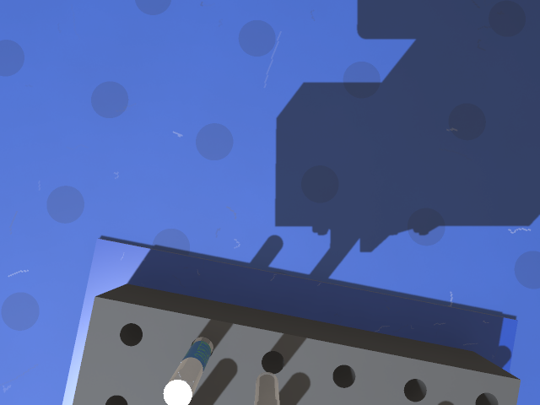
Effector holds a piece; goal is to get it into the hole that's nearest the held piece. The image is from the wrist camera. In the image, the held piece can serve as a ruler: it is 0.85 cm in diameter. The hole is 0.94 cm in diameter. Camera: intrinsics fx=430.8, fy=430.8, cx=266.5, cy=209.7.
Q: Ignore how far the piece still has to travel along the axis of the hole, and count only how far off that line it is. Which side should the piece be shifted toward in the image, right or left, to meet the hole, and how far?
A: Right, 2.5 mm

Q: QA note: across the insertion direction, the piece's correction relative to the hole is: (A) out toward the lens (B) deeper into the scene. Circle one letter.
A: A

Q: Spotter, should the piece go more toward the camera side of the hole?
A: Yes
